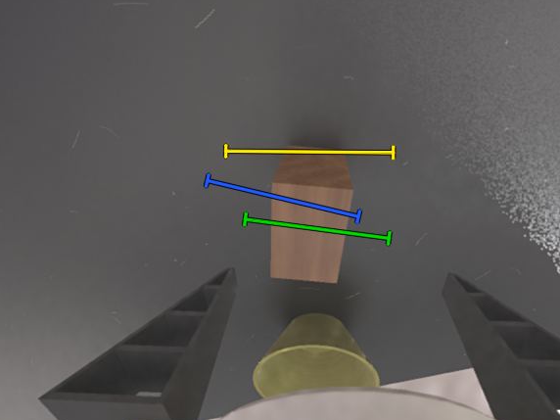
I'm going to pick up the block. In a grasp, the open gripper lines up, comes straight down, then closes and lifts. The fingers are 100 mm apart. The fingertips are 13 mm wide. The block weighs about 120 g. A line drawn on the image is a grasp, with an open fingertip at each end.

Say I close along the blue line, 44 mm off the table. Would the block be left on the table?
No
